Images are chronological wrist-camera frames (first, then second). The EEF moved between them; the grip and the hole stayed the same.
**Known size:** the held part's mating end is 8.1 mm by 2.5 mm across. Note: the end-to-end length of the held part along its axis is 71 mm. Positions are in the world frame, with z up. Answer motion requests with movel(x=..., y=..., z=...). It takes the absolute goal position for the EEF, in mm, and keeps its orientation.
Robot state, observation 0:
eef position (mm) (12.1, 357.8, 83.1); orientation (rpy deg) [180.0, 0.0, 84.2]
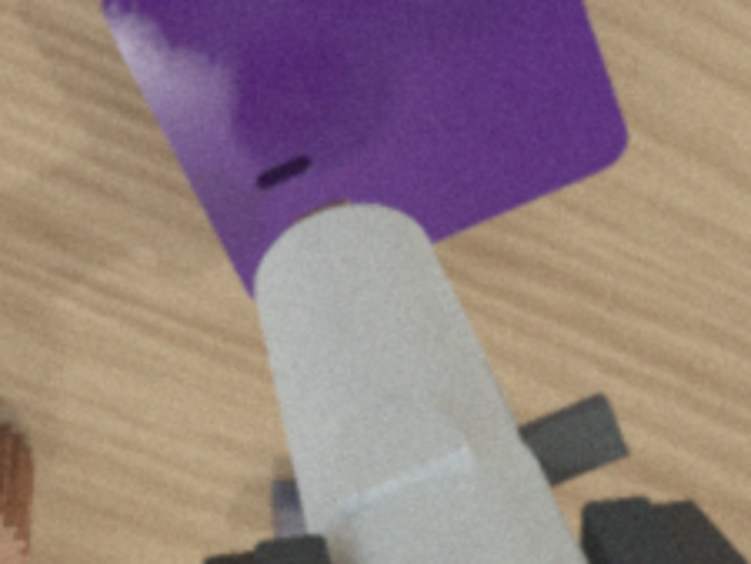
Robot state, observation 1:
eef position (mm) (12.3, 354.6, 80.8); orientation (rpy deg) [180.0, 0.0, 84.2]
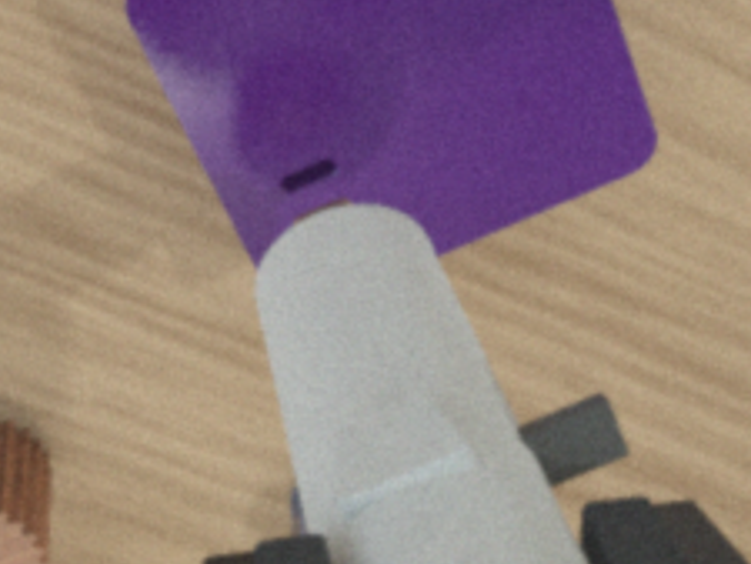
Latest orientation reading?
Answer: [180.0, 0.0, 84.2]
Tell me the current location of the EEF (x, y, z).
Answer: (12.3, 354.6, 80.8)
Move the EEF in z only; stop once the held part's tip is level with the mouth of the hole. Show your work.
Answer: Now at (12.3, 354.6, 80.8)
Move by (0.0, 0.0, -8.9)
x: 12.3 + 0.0 = 12.3
y: 354.6 + 0.0 = 354.6
z: 80.8 - 8.9 = 71.9
Answer: movel(x=12.3, y=354.6, z=71.9)
